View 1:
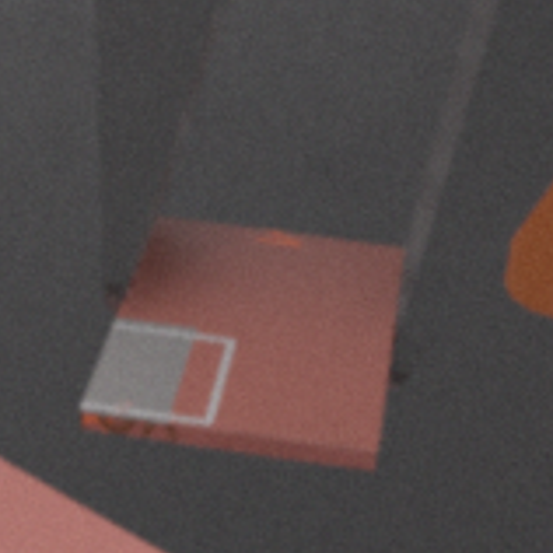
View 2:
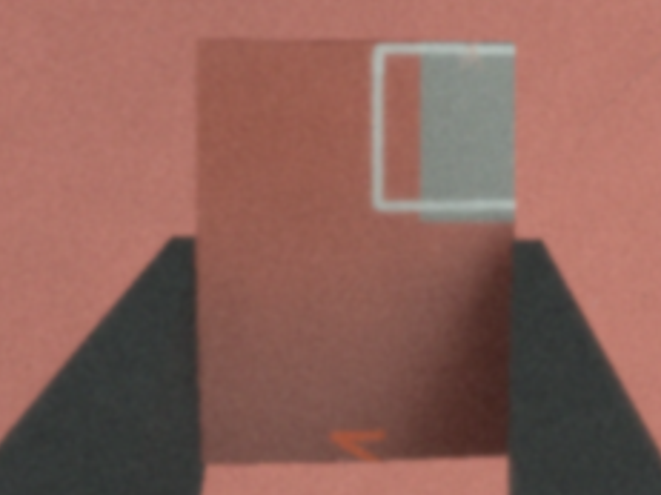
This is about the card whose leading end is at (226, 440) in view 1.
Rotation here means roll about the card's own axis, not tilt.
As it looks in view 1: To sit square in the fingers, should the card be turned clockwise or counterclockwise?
Clockwise
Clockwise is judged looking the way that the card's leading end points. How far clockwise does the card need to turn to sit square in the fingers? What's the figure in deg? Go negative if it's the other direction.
-12
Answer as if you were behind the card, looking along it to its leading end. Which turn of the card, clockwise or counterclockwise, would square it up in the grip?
Counterclockwise
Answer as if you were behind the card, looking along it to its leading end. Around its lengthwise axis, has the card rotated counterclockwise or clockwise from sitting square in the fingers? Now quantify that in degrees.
Clockwise, 12°
